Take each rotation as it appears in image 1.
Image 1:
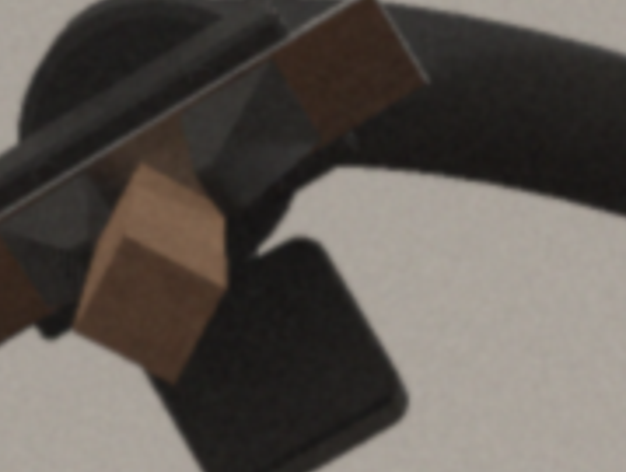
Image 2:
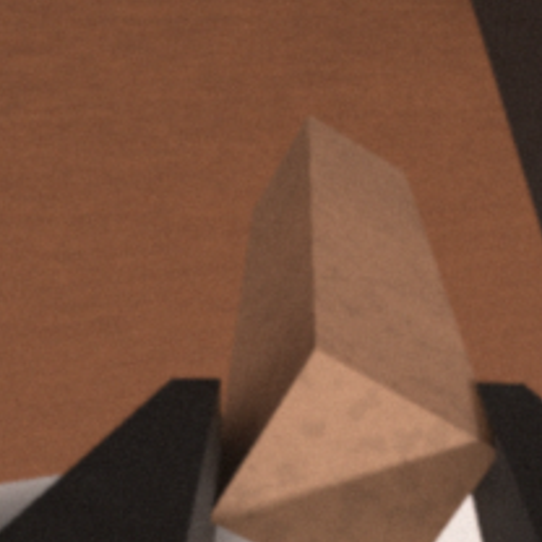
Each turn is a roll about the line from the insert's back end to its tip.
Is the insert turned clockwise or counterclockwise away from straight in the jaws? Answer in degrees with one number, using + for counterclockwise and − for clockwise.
30

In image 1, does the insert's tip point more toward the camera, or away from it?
Toward

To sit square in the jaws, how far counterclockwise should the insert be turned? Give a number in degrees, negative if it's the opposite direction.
-30
